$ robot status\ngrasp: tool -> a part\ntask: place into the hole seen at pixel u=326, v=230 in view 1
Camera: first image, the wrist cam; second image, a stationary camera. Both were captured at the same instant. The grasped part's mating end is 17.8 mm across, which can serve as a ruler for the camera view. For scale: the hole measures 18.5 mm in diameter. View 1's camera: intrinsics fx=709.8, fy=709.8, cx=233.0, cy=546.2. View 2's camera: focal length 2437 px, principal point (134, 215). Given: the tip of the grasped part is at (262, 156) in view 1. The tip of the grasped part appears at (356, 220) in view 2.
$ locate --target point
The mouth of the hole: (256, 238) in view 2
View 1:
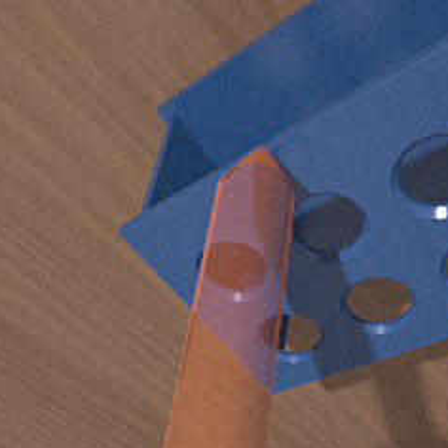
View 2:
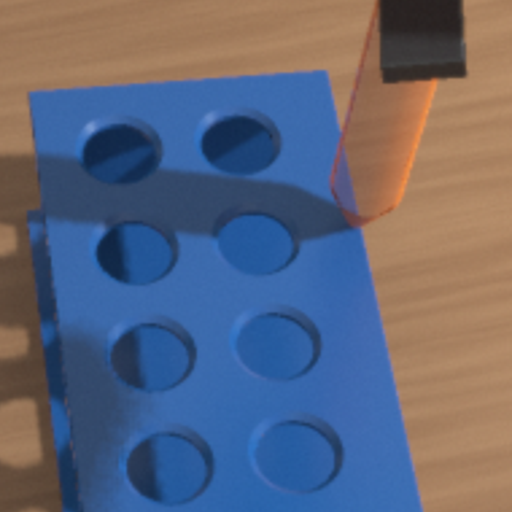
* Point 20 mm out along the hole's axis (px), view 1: (317, 287)
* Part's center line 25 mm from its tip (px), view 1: (250, 226)
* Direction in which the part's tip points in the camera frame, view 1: [0.12, -0.87, 0.47]
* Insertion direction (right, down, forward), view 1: [0.16, -0.89, 0.42]
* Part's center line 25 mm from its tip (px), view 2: (372, 164)
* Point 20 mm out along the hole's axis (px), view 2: (263, 190)
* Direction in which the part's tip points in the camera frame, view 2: [-0.07, 0.53, 0.85]
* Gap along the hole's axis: 0.3 mm
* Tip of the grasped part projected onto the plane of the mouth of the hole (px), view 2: (356, 221)
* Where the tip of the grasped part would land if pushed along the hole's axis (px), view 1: (262, 155)
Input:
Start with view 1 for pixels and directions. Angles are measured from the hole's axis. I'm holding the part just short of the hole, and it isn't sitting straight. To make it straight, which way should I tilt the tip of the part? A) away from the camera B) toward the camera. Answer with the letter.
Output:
B
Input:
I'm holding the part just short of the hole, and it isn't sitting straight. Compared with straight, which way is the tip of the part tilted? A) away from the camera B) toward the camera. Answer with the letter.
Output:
A
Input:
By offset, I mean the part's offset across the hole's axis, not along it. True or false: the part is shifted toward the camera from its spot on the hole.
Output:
True
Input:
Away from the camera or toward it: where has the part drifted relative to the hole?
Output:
Toward it
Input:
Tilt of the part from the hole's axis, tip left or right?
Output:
Left
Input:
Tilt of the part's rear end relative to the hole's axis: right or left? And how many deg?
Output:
2.0° right
